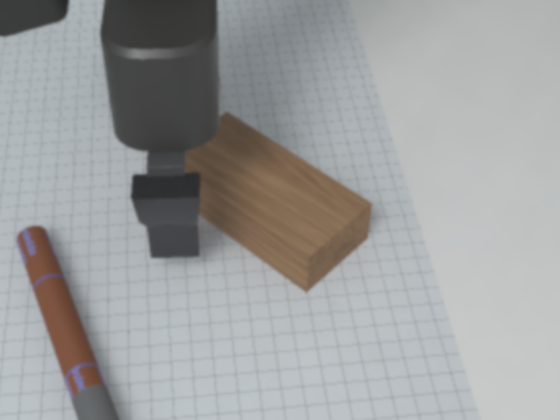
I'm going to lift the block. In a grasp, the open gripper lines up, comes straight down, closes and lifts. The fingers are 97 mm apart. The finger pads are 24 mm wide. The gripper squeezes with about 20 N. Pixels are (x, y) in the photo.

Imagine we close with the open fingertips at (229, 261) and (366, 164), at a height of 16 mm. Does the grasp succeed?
Yes
